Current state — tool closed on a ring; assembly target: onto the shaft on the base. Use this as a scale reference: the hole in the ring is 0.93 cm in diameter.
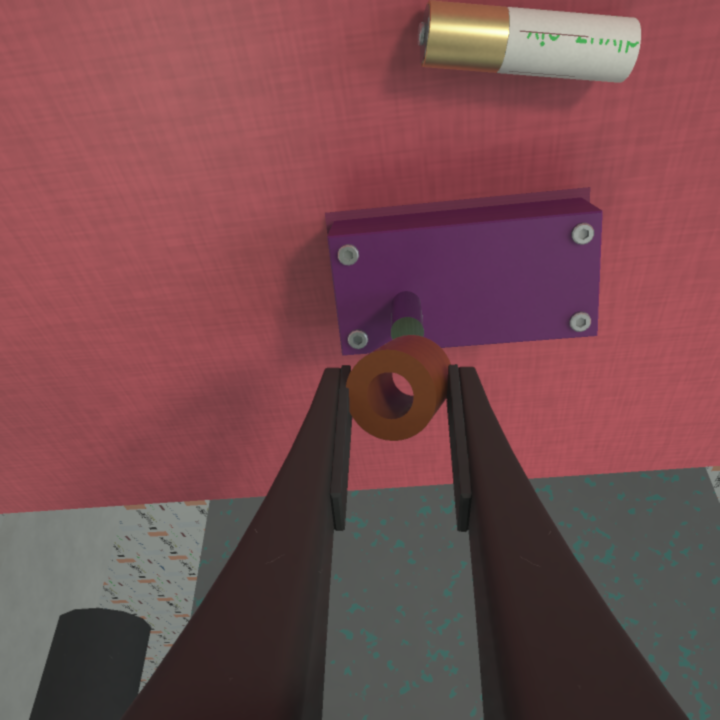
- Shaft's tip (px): (407, 332)
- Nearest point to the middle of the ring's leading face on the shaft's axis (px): (409, 376)
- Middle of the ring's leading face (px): (412, 375)
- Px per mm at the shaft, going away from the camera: 3.6
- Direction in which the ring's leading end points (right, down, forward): [0.30, -0.18, 0.94]
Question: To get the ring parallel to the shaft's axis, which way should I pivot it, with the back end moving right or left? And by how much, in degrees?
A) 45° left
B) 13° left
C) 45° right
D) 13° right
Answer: D
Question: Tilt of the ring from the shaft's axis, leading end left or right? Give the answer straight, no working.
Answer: Right
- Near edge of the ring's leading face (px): (412, 334)
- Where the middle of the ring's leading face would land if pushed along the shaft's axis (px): (410, 331)
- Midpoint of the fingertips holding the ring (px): (399, 382)
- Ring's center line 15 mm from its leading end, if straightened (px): (414, 406)
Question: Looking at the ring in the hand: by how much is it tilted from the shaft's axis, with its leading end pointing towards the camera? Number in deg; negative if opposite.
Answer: -13
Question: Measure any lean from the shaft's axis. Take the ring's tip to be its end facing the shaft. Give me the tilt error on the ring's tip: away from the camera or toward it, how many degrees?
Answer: Away from the camera, 13°
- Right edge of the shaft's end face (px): (424, 331)
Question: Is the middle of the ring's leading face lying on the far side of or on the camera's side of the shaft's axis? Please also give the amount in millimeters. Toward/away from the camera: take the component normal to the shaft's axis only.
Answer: Camera's side, 0.4 mm
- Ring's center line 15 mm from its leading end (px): (396, 390)
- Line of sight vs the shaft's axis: 21°
